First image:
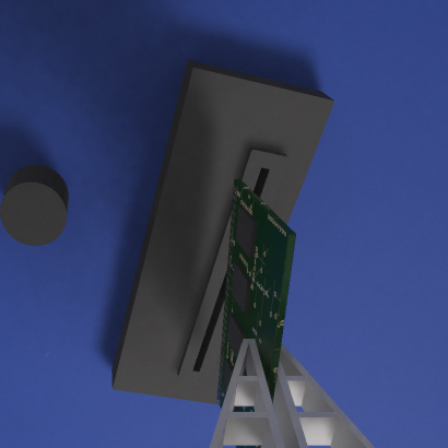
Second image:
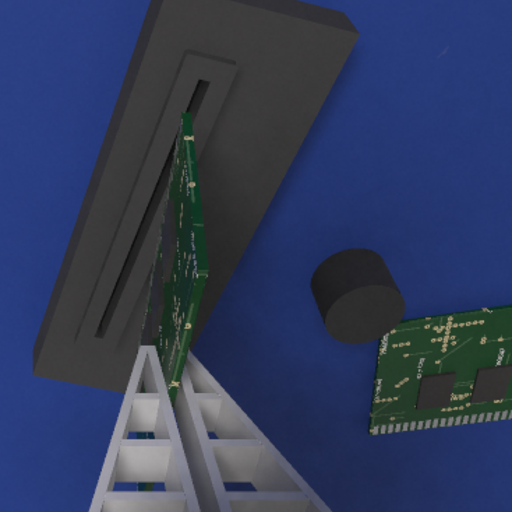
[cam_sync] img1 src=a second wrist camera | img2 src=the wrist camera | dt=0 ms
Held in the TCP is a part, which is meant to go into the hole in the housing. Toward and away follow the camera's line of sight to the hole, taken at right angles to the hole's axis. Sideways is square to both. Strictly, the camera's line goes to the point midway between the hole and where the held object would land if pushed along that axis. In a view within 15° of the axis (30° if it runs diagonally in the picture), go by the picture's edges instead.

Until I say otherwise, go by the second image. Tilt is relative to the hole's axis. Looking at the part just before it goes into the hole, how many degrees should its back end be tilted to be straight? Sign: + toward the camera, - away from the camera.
+3.8°
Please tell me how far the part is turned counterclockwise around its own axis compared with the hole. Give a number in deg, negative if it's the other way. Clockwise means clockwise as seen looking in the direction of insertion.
12.4
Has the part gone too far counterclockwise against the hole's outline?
Yes
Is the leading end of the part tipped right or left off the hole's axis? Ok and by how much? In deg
right, 4.1°
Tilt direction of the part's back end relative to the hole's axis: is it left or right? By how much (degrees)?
left, 4.1°
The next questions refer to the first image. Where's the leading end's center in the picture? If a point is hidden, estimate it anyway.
(227, 299)
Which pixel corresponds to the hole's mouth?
(227, 280)
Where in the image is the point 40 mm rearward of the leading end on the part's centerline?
(269, 375)
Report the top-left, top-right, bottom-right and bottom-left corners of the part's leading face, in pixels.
(233, 183), (239, 183), (222, 395), (217, 395)
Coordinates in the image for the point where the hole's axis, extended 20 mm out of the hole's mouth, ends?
(240, 315)
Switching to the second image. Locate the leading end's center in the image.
(158, 256)
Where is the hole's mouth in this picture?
(144, 226)
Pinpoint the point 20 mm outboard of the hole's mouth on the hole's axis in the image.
(153, 281)
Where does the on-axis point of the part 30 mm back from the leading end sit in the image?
(164, 362)
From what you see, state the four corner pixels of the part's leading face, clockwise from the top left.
(180, 117), (189, 118), (142, 360), (135, 359)
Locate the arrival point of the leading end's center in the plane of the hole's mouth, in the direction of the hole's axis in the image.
(153, 226)
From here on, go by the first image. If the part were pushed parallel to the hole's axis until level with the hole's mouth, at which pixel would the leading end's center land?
(220, 280)
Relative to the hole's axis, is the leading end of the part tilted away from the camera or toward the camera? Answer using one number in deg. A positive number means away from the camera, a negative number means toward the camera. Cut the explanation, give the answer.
3.2
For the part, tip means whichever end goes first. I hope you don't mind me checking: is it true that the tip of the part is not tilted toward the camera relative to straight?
Yes
